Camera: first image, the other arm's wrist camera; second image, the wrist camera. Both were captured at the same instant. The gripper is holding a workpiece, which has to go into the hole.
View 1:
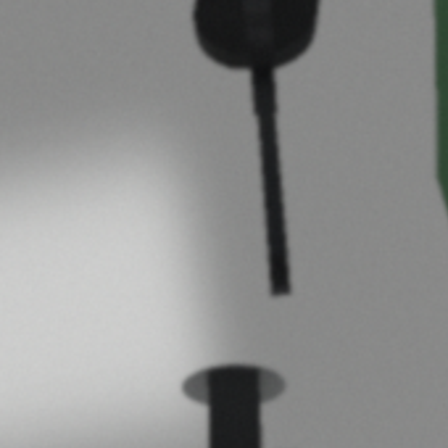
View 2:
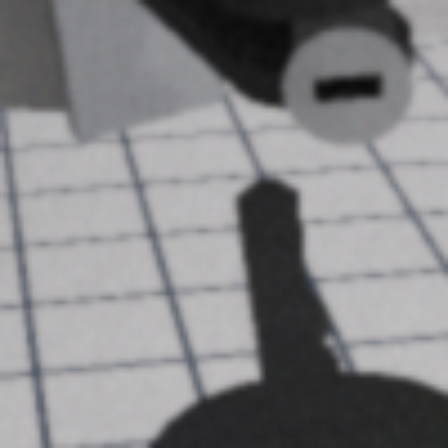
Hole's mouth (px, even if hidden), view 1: (233,387)
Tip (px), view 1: (280,291)
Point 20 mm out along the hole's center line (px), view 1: (229,242)
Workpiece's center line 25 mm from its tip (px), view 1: (267,131)
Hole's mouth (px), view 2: (348,87)
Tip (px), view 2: (267,189)
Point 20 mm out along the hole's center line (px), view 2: (357,188)
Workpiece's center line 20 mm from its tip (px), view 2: (288,299)
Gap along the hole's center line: 8.1 mm
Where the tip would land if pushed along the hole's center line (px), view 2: (267,149)
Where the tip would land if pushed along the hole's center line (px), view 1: (284,354)

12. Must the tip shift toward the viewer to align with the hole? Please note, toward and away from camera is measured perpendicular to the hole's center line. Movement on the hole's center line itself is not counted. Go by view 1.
No

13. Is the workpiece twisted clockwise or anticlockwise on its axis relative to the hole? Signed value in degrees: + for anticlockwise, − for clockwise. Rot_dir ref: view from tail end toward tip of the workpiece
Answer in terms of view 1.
-3

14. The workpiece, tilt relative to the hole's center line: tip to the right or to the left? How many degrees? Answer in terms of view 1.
1° right

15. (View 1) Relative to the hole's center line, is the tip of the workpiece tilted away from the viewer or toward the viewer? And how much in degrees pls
5° toward

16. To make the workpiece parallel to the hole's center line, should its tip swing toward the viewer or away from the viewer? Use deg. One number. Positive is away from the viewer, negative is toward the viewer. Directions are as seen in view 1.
5
